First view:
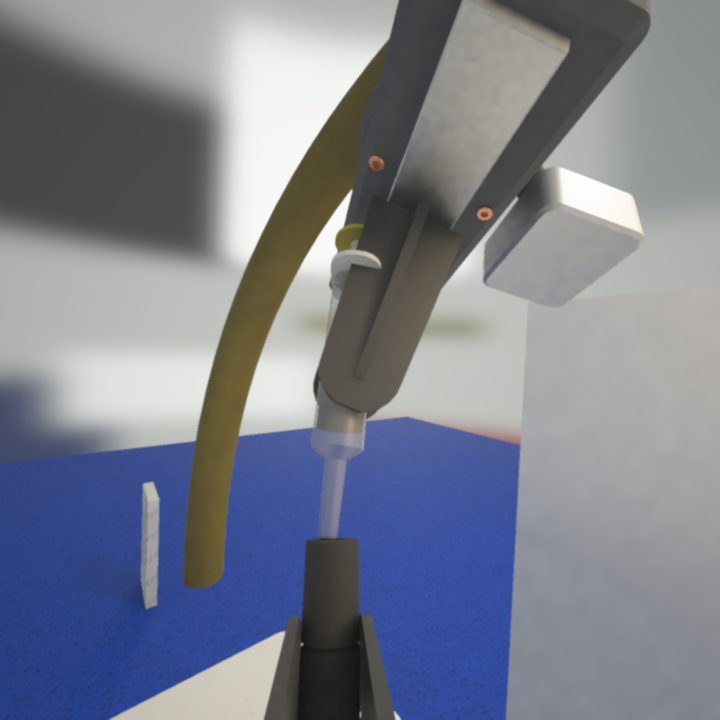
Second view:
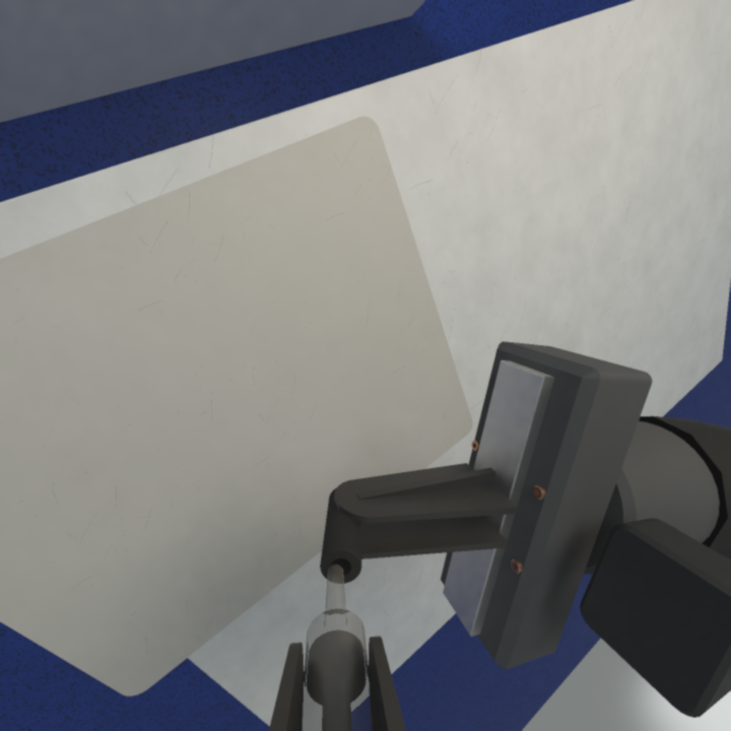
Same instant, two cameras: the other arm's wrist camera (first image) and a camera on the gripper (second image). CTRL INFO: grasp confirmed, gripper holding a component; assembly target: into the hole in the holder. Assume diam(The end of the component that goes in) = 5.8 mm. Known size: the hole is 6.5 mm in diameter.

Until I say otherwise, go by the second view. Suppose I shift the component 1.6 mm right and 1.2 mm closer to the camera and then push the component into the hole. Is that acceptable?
Not yet. Tilt the component's rear end 4 degrees left and 5 degrees farther from the camera, pivoting on its leading end. Then make that move, and push it straight in.
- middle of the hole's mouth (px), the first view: [332, 539]
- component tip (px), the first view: [327, 537]
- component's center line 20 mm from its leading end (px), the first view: [336, 453]
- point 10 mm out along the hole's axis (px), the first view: [333, 494]
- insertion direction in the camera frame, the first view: [0.01, 0.91, -0.41]
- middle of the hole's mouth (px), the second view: [340, 567]
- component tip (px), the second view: [335, 571]
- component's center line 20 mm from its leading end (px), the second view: [335, 630]
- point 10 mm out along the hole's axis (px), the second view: [339, 595]
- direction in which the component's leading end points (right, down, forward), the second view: [-0.09, -0.14, 0.99]
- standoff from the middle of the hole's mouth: 0.4 mm
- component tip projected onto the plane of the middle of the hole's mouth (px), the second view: [335, 570]
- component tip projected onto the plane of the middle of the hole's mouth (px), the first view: [327, 538]

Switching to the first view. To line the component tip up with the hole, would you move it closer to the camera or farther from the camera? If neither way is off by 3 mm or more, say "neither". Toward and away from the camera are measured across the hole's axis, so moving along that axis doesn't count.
neither
